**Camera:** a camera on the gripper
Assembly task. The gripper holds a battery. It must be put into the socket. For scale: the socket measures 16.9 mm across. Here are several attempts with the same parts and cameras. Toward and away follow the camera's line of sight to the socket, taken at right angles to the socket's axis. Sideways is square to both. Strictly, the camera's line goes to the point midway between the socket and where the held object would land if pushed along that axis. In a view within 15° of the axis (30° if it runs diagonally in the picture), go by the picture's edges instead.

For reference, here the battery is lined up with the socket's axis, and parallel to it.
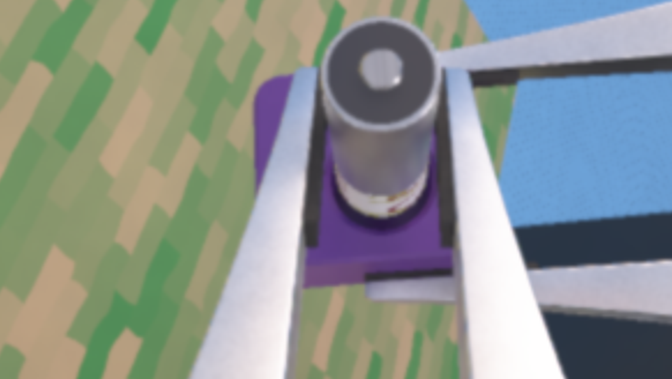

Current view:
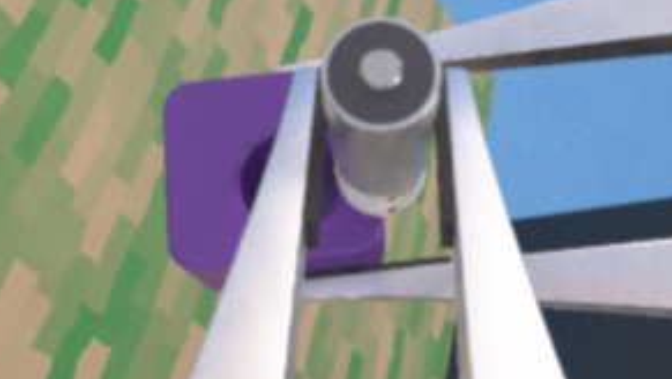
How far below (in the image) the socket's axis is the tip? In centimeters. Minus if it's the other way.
0.0
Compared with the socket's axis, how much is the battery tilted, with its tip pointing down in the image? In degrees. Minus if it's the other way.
0
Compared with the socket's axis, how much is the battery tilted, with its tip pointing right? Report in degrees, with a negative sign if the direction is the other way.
-1
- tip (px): [381, 172]

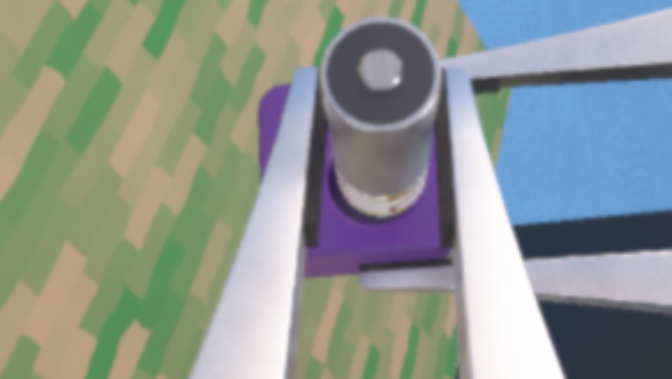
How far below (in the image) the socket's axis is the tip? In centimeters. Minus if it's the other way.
0.4
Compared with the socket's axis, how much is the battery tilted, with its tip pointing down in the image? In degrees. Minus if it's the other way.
0
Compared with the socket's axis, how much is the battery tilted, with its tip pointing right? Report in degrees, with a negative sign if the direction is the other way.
0
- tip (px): [381, 172]

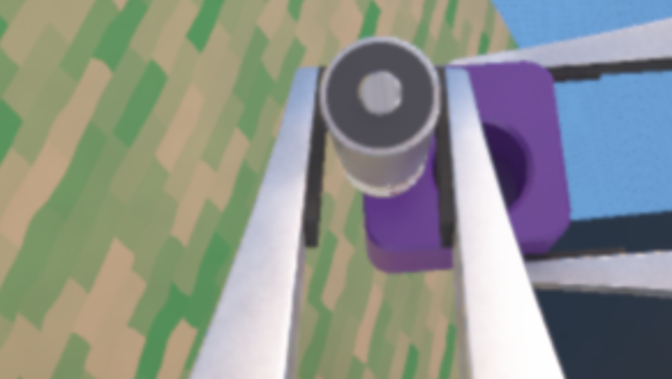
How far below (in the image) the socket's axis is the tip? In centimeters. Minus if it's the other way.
0.1
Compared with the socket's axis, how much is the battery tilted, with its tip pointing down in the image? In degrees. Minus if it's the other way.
-7
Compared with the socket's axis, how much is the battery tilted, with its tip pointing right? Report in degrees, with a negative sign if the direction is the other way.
0
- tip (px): [382, 152]

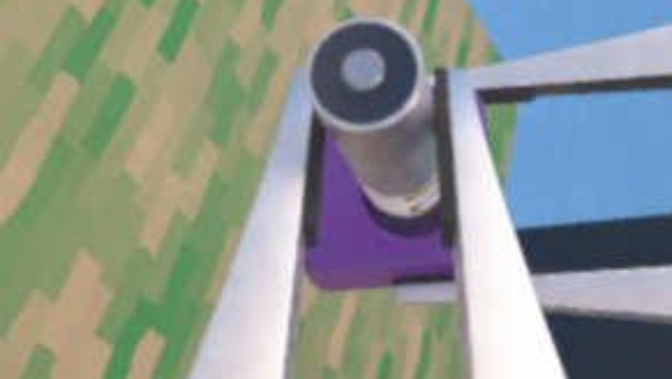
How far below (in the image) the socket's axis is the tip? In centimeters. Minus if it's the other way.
0.1
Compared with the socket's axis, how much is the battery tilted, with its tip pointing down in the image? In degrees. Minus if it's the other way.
0
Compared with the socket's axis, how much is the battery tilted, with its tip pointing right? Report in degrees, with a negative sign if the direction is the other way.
7
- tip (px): [406, 172]

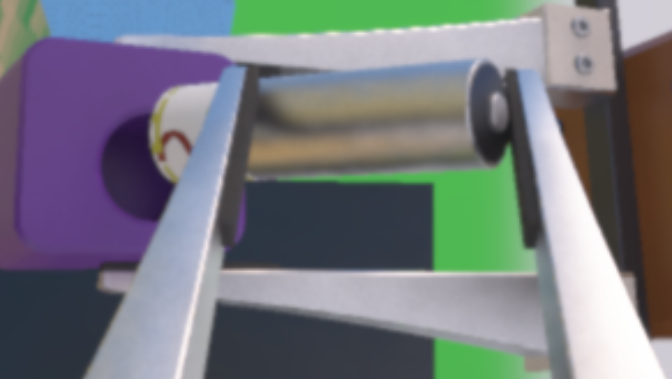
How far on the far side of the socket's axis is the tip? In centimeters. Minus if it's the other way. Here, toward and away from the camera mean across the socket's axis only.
0.2
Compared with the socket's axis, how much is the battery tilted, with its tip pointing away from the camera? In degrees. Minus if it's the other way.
-26
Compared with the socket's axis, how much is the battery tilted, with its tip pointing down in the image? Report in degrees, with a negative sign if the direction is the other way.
-19
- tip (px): [180, 135]
